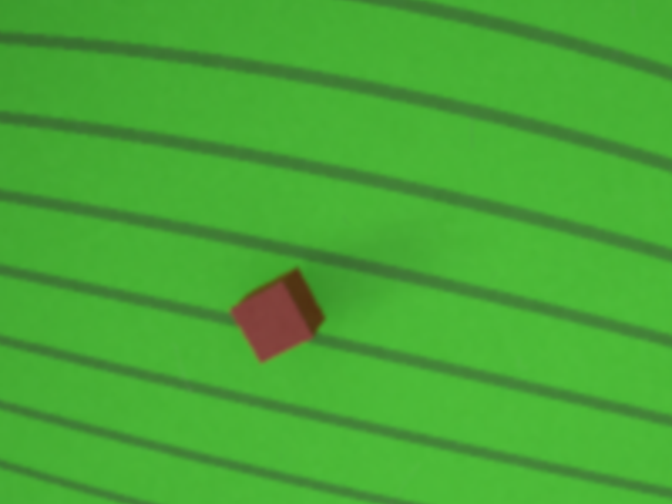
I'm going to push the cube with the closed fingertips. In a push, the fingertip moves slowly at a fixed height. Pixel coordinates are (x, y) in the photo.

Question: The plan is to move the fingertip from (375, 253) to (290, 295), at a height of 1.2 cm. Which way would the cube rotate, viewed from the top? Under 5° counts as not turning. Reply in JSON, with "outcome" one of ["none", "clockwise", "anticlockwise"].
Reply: {"outcome": "anticlockwise"}
